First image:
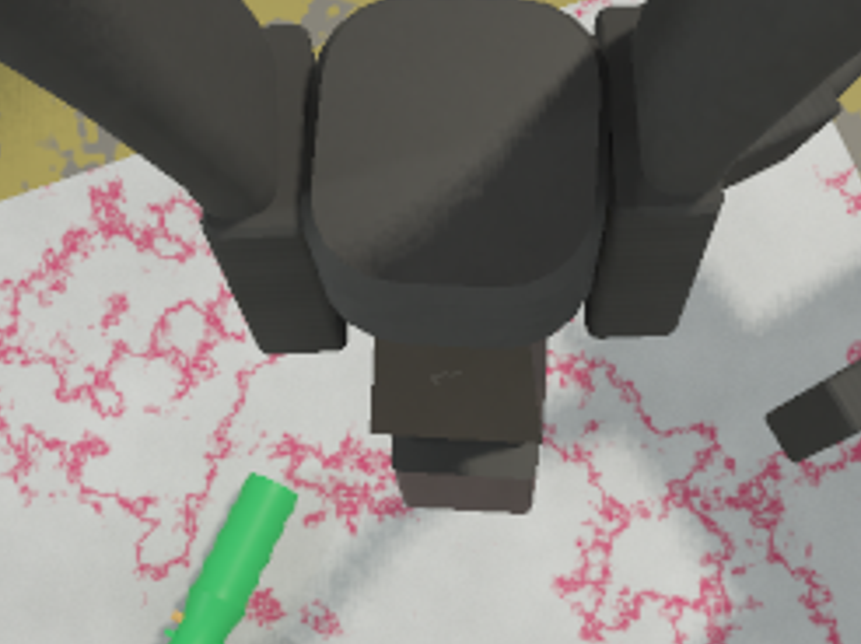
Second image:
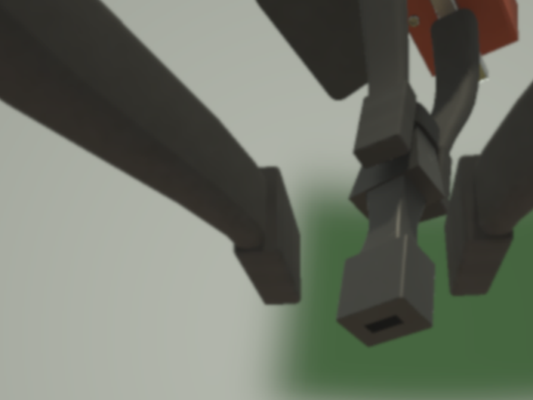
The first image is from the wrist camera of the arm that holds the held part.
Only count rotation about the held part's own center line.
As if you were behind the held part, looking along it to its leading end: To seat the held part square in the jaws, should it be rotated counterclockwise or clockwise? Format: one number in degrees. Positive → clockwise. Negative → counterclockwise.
-6

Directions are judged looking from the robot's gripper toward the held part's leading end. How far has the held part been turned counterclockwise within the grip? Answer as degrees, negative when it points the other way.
-6

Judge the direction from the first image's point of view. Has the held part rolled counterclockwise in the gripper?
no

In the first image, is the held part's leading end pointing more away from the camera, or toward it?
away
